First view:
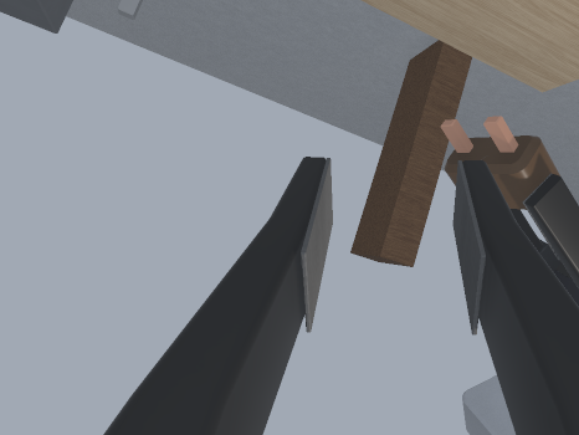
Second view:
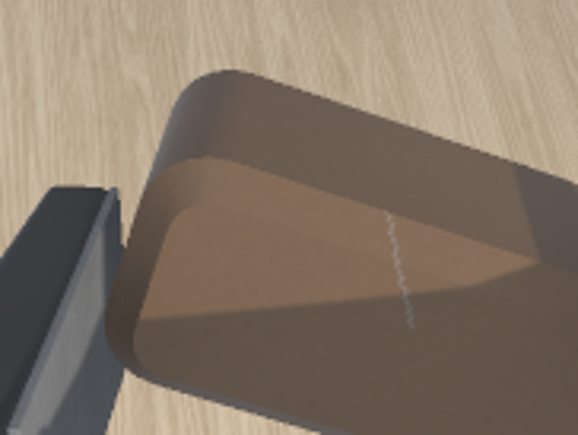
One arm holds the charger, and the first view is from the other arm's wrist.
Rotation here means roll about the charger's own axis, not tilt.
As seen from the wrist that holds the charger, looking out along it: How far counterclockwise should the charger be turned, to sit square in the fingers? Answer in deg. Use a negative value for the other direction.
19
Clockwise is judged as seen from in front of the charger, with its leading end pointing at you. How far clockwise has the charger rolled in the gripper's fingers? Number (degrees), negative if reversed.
-19
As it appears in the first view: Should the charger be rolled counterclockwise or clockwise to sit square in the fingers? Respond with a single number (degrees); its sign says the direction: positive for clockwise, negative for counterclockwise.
19
